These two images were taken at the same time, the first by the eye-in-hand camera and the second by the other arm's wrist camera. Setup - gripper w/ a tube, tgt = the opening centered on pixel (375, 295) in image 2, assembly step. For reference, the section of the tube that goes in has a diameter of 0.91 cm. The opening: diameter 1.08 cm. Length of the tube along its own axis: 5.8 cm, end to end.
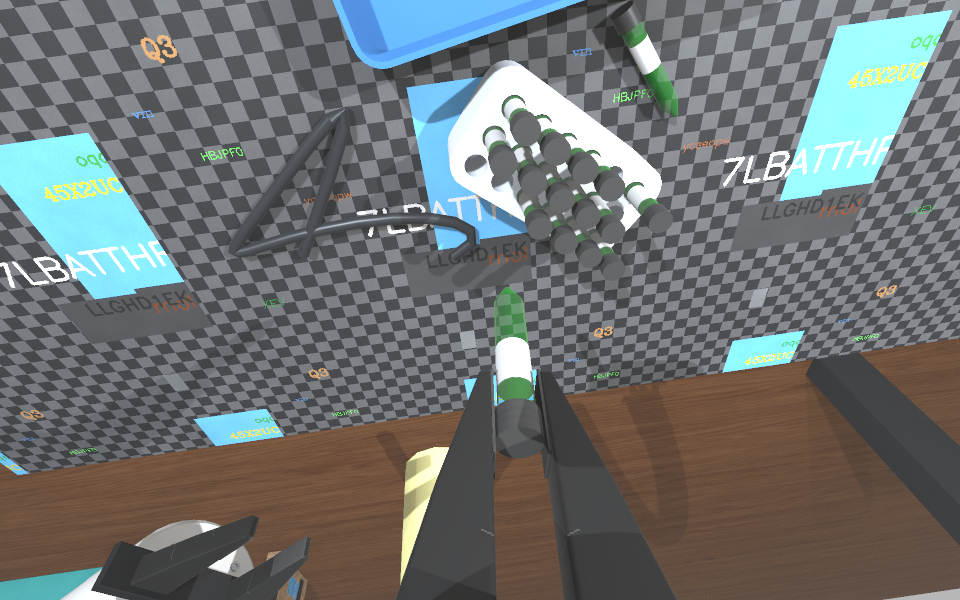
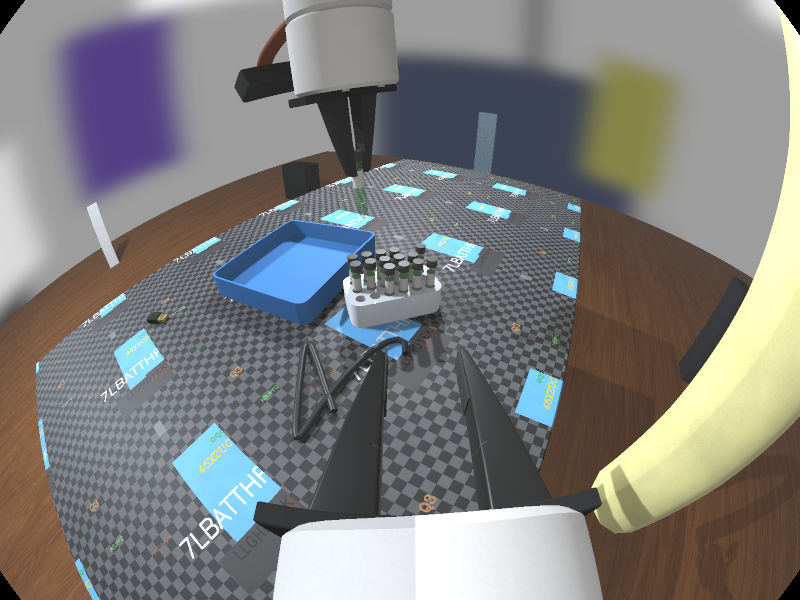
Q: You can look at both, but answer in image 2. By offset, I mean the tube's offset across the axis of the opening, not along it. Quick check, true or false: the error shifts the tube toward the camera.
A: True
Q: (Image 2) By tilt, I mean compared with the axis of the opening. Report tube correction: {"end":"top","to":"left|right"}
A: {"end":"top","to":"right"}
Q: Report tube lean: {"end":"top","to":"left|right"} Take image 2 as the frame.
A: {"end":"top","to":"left"}
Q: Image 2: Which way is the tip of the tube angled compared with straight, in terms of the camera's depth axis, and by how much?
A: Away from the camera, 3°
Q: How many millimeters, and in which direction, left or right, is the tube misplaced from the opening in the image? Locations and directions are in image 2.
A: 7 mm, left
